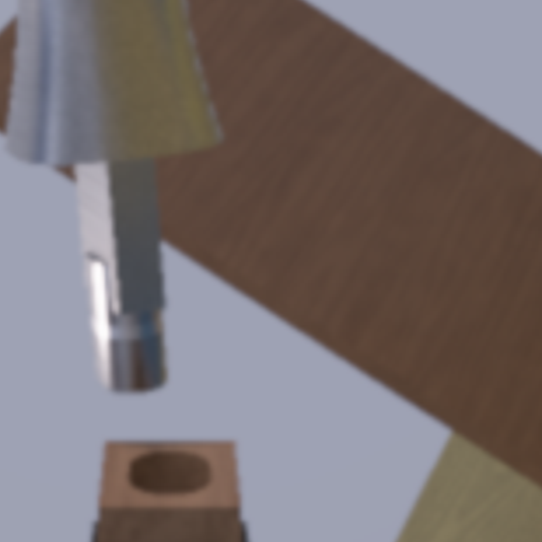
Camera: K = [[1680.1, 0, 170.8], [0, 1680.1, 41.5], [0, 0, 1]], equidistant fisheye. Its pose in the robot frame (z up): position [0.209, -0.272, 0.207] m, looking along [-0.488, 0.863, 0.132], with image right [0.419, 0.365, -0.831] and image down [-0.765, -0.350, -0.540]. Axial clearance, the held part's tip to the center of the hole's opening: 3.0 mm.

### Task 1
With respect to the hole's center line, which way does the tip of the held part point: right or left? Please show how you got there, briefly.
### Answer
Tip at (131, 380)
20 mm back along its center line: (108, 98)
If it were straight, that would be at (130, 99)
The difference has a component of 22.3 px left
At about 14.75 px/mm, that's 22.3 / 14.75 = 1.5 mm
Its tail end leans asin(1.5 / 20) = 4° that way, so its tip points right
=> right

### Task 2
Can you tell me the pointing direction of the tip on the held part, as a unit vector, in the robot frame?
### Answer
[-0.78, -0.23, -0.59]

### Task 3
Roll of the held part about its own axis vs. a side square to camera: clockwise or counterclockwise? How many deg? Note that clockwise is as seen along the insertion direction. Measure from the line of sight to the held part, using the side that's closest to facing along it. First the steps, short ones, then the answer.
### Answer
Across its tip, its midline runs from (101, 385) to (161, 375)
Square to the camera, that would run from (100, 382) to (162, 377)
So it's rolled about 14° counterclockwise
=> counterclockwise, 14°

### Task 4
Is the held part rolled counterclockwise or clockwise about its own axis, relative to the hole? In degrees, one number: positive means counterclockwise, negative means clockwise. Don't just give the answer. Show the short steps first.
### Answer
Across its tip, its midline runs from (101, 385) to (161, 375)
Matched to the hole, that would run from (100, 382) to (163, 378)
So it's rolled about 17° counterclockwise
=> 17

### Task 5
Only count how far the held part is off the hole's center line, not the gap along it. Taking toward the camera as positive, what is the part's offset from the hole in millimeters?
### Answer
-9.9 mm

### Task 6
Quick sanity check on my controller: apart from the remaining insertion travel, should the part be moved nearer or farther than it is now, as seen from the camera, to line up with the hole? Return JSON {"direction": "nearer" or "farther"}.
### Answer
{"direction": "nearer"}

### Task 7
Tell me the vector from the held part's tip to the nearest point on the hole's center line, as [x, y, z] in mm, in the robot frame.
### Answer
[5.0, -7.9, -4.2]

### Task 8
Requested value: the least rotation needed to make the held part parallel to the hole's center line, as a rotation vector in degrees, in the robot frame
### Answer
[-1, 5, -1]

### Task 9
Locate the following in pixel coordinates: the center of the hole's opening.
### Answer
(169, 472)

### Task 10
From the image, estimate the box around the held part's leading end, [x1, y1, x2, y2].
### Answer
[96, 366, 168, 394]

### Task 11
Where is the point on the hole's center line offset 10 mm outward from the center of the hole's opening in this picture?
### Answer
(169, 326)

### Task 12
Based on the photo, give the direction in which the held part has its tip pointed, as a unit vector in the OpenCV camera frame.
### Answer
[0.08, 0.99, 0.10]

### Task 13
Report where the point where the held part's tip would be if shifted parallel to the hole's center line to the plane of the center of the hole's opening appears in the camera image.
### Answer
(132, 419)

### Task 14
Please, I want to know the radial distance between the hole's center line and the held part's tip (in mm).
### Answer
10.3 mm
